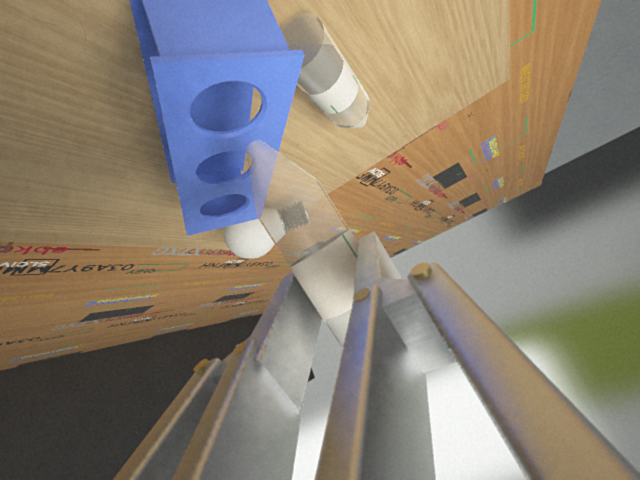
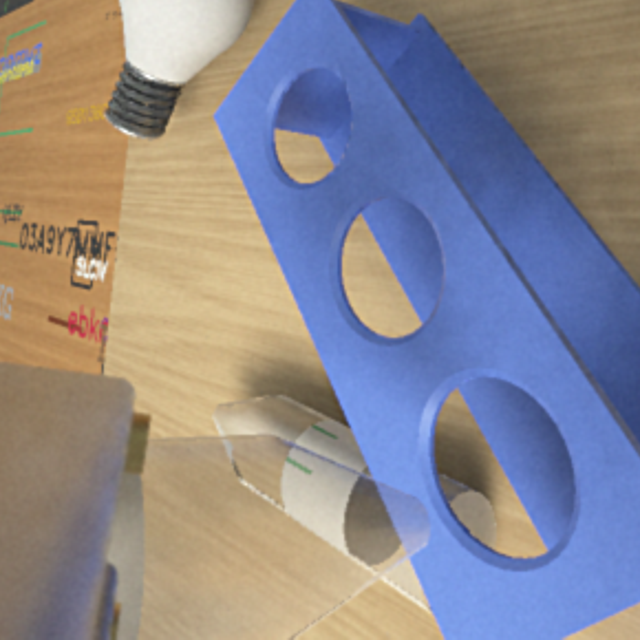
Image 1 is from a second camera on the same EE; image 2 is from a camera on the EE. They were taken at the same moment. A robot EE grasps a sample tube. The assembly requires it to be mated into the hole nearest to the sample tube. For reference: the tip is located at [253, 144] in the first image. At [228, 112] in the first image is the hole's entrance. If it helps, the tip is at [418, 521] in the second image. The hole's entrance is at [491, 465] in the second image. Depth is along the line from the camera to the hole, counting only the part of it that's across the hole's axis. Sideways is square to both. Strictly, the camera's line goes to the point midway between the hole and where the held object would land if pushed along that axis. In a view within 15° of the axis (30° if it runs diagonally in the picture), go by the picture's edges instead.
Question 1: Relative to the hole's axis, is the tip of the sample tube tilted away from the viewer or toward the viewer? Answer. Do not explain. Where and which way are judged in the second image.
Toward
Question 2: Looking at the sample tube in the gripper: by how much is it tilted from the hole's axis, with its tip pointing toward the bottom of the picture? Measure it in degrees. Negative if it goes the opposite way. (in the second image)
7
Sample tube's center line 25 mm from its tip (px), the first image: [288, 200]
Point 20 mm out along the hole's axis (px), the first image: [243, 152]
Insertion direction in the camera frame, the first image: [-0.37, -0.89, 0.26]
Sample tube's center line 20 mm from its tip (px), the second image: [302, 530]
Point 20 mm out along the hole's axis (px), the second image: [418, 480]
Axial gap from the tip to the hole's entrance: 20.5 mm
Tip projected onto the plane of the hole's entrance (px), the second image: [494, 501]
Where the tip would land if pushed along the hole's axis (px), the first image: [237, 102]
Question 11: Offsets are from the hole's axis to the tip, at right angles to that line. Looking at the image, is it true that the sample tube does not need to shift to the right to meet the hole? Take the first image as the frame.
Yes
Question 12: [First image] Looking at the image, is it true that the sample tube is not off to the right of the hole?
No
